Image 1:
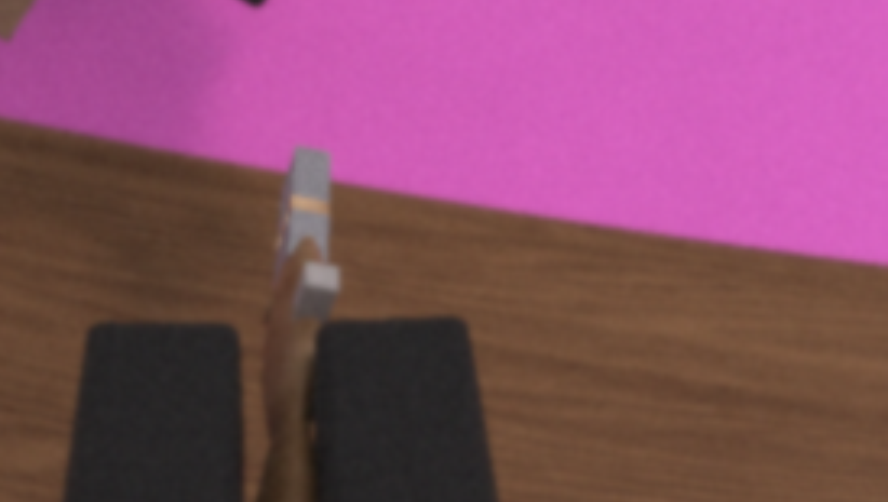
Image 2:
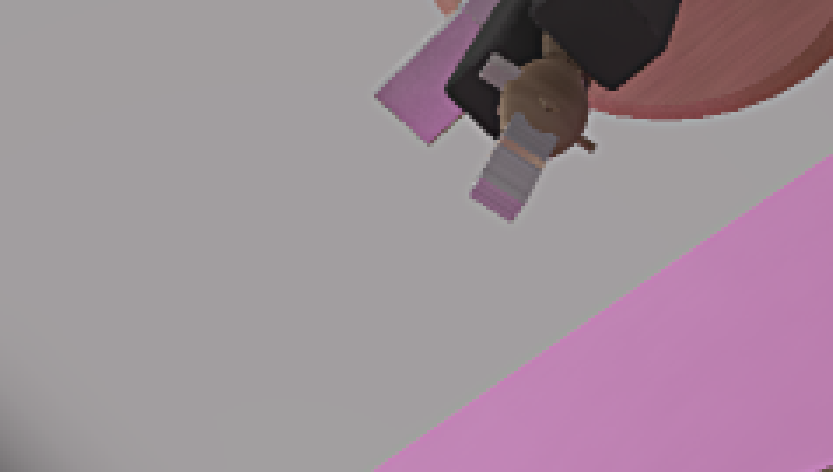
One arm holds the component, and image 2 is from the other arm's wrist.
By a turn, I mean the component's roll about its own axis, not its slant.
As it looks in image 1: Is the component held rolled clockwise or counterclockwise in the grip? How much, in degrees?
13 degrees clockwise
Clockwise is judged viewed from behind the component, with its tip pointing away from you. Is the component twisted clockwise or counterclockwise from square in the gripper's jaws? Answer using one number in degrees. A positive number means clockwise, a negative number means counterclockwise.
13
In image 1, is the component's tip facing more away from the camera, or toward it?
away
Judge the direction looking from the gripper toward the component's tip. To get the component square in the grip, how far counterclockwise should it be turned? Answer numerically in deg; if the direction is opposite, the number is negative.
13
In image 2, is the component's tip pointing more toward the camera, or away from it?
toward
